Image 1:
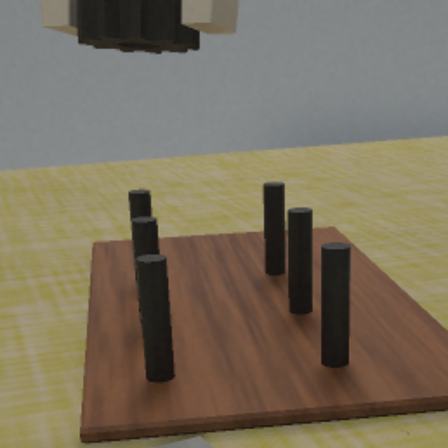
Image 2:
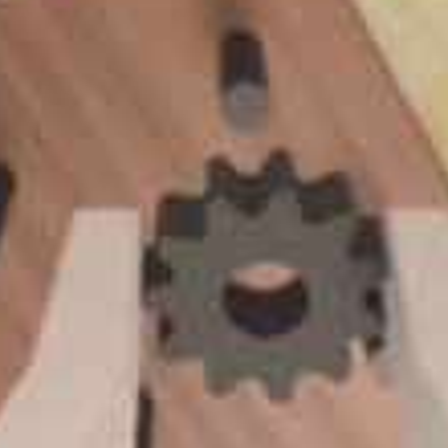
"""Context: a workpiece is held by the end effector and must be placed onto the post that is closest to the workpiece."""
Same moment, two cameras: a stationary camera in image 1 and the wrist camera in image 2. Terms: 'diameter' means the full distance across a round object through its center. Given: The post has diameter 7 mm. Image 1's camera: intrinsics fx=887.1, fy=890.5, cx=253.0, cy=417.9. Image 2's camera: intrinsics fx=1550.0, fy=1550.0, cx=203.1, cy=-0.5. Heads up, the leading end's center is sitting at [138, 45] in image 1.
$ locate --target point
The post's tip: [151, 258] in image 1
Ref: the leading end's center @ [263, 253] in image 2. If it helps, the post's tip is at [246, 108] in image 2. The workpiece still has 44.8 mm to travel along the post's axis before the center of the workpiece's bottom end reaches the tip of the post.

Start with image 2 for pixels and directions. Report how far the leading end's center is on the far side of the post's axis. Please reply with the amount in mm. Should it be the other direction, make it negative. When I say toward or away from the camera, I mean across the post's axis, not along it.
2.3

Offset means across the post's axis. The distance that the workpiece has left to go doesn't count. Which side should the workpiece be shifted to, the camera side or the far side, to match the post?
The camera side, 2.3 mm.

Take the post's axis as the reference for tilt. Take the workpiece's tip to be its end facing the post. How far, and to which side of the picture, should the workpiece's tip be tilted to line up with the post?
2° to the left

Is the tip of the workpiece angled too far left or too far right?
Too far right

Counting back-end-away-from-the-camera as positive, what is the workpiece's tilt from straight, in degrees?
9 degrees

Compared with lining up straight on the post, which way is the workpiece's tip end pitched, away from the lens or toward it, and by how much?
Toward the lens, 9°
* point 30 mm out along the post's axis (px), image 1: [140, 120]
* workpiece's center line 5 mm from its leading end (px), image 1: [138, 19]
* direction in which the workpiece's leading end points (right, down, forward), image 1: [-0.04, 0.96, 0.27]
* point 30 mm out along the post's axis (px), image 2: [255, 185]
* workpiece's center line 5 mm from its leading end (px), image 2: [264, 279]
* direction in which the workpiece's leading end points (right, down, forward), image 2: [0.00, -0.39, 0.92]
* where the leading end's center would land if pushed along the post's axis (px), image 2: [247, 124]
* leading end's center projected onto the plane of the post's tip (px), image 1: [154, 255]

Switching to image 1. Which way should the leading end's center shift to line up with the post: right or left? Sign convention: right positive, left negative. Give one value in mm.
-0.9
